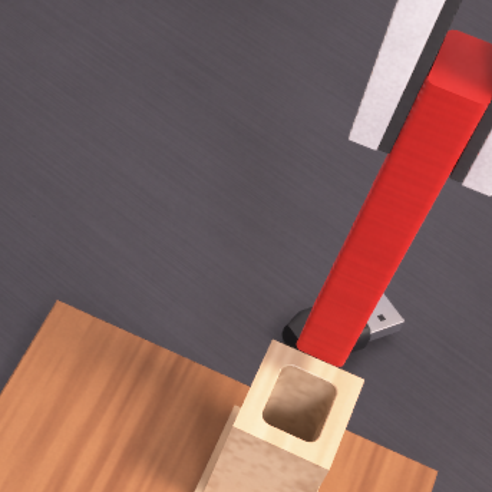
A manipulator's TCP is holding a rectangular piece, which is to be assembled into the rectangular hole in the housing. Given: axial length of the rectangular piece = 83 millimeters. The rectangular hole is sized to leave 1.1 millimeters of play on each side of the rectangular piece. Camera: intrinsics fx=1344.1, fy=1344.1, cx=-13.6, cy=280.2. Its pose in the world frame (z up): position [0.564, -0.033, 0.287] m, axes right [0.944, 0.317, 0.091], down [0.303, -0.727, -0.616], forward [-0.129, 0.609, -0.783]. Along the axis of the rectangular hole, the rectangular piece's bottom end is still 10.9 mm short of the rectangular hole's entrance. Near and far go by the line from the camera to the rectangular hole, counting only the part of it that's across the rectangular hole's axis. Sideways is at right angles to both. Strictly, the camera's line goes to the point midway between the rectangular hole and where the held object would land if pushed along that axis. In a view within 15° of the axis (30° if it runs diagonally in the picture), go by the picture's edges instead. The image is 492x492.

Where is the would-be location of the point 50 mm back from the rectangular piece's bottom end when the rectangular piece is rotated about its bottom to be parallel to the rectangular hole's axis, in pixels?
(404, 181)

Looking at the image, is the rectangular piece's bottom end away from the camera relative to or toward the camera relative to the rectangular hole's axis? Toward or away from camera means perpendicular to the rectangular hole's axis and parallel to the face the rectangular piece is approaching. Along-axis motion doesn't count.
Away

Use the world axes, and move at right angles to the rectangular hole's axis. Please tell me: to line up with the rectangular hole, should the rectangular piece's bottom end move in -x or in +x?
-x

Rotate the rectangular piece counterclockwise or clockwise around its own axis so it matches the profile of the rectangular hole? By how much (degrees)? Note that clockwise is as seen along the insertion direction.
0 deg

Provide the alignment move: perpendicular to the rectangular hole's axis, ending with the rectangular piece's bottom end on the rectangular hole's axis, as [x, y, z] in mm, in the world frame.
[-1.3, -12.8, 0.0]

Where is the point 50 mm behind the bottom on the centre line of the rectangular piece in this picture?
(404, 188)

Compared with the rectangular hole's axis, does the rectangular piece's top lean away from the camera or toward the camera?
Toward

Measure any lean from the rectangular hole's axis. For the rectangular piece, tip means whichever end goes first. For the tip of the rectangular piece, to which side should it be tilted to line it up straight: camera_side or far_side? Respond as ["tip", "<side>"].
["tip", "camera_side"]

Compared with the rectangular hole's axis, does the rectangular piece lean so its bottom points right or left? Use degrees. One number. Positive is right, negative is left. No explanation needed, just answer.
-1

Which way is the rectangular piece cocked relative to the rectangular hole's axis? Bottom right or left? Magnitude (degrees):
Left, 1 deg

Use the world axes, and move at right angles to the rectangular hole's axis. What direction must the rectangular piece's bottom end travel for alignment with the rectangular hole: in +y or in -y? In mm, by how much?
-y, 13 mm

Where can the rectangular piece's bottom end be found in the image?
(329, 332)

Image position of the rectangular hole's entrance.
(299, 402)

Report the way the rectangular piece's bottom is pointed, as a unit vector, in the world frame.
[-0.01, 0.03, -1.00]

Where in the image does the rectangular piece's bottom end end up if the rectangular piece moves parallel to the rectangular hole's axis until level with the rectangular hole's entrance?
(315, 360)

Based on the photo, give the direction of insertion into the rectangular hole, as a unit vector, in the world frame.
[0.00, 0.00, -1.00]
